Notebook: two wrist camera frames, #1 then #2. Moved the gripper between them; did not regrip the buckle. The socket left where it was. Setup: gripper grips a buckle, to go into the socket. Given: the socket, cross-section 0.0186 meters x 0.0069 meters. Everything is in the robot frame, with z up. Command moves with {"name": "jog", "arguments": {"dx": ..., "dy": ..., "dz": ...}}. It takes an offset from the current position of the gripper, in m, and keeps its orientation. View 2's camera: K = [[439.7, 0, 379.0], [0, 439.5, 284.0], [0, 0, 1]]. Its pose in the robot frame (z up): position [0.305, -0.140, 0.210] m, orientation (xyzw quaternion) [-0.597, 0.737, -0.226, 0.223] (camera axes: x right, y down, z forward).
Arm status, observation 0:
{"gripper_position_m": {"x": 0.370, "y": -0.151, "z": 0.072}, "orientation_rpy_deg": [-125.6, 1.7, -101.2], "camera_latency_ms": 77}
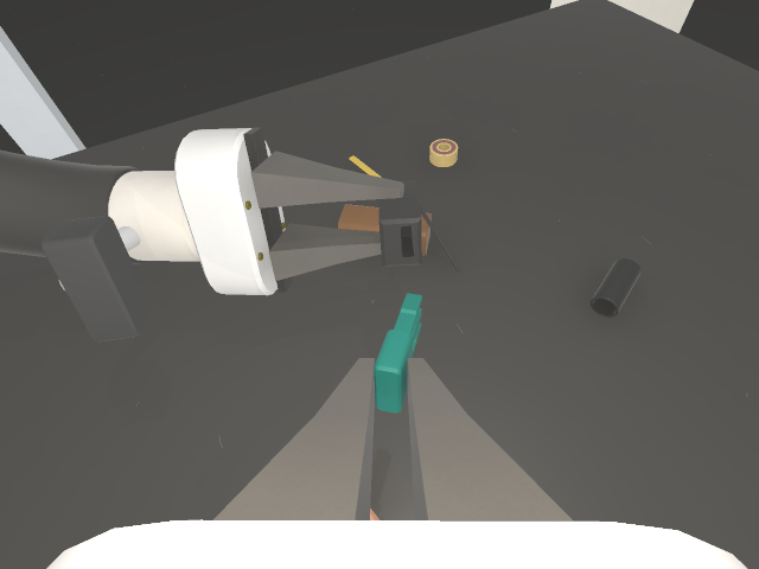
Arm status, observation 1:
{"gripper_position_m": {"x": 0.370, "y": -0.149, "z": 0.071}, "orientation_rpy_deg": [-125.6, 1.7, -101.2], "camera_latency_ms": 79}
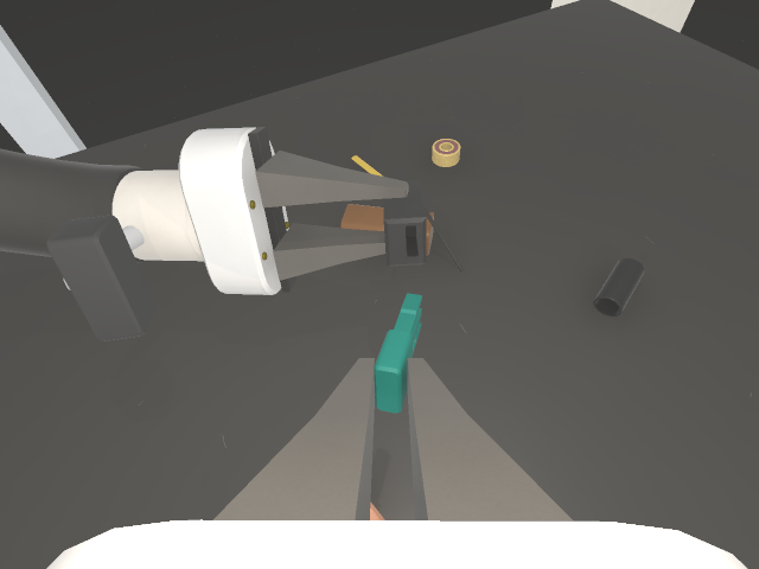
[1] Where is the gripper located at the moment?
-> {"x": 0.370, "y": -0.149, "z": 0.071}
